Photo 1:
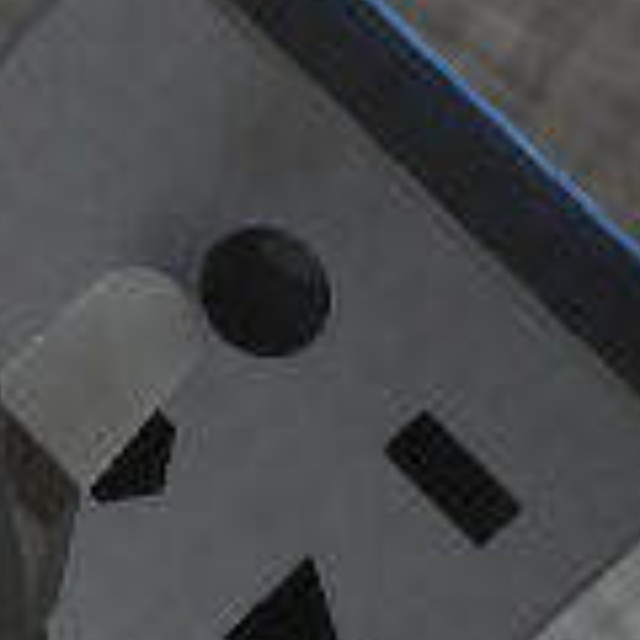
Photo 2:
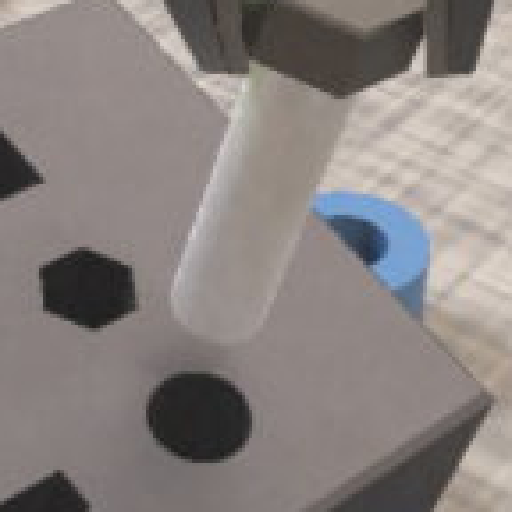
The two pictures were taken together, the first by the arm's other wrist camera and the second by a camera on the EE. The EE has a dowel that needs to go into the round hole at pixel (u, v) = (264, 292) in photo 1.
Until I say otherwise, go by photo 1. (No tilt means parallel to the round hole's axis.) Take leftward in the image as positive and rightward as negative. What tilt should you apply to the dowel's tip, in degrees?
2°

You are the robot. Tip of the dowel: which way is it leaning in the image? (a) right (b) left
a

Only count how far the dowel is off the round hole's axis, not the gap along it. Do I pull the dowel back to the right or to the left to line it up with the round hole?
right

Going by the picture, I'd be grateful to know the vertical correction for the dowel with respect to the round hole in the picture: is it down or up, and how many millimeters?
Up, 1.3 mm

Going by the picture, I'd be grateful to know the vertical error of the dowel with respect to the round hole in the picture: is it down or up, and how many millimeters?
Down, 1.3 mm

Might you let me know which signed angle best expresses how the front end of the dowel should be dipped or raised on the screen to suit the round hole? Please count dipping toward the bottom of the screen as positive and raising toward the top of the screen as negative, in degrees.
-2°

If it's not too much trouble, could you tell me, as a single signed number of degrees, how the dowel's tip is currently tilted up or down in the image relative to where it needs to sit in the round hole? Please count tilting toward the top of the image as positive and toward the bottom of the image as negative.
-2°

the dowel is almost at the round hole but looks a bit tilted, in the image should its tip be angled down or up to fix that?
its tip should be angled up.
